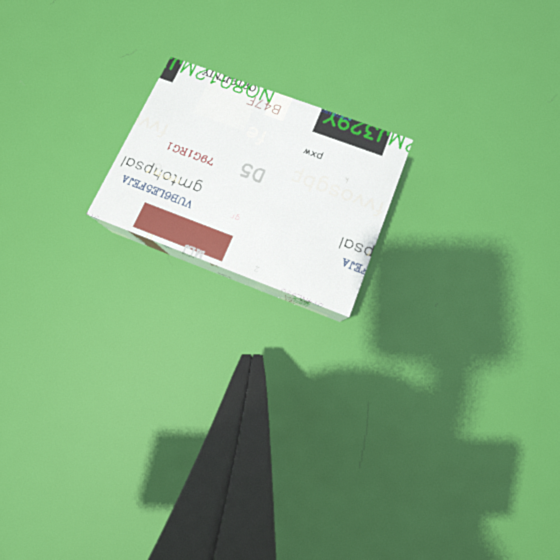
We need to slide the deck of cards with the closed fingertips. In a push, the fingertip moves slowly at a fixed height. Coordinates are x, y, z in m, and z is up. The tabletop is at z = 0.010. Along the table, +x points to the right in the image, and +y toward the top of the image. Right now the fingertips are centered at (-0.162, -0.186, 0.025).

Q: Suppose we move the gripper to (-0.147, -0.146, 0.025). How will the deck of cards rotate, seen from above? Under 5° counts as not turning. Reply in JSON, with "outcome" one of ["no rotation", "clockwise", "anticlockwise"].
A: {"outcome": "anticlockwise"}
